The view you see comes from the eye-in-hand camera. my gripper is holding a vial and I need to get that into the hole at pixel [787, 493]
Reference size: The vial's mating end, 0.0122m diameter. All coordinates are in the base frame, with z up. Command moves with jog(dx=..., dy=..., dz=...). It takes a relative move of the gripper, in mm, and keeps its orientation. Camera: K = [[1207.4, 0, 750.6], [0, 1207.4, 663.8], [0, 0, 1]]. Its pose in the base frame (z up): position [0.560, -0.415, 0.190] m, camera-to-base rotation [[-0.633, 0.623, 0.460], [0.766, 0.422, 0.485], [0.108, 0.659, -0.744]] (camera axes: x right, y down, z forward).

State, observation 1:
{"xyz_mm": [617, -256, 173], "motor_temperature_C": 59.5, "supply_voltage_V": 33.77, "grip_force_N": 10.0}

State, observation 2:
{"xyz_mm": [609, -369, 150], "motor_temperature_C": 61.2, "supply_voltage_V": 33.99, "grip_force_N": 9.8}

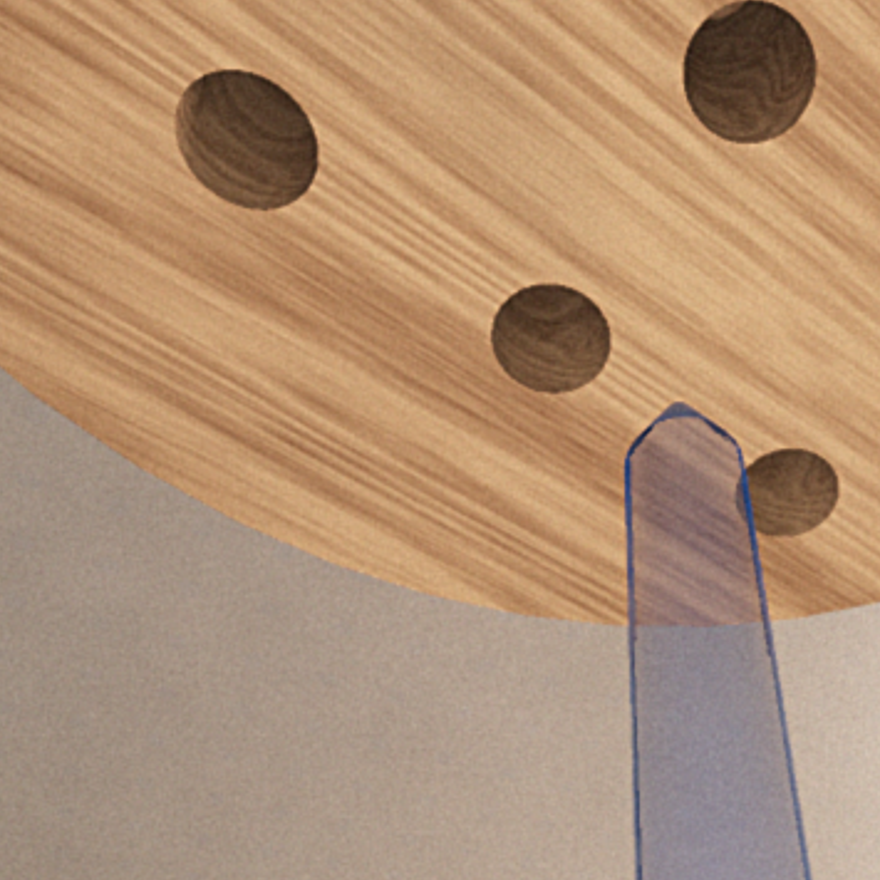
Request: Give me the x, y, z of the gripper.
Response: [609, -369, 150]
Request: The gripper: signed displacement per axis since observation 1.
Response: [-8, -113, -23]
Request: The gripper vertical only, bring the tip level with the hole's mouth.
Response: jog(dx=0, dy=0, dz=-8)
